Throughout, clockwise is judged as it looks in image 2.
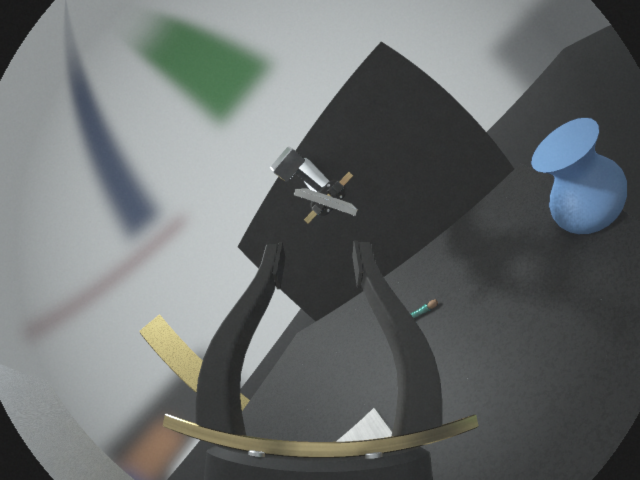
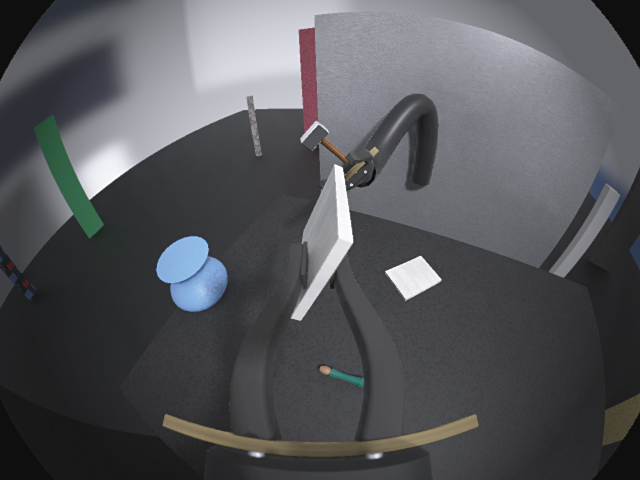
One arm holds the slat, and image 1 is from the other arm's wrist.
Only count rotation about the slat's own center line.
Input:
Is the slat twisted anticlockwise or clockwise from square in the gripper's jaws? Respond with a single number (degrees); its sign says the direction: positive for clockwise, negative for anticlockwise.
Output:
+24
